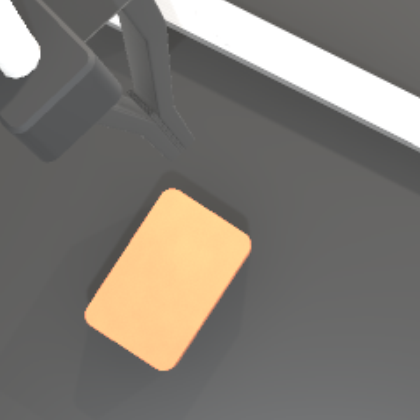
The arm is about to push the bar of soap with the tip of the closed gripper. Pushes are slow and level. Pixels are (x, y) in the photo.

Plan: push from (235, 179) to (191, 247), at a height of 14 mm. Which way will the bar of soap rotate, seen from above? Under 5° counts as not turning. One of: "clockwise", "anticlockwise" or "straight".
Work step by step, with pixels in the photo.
In the photo, it goes mostly down.
The center of mass is at (169, 280).
The push's line passes through the center of mass.
Pushing down, through the center of mass, slides it with almost no turn.
Answer: straight
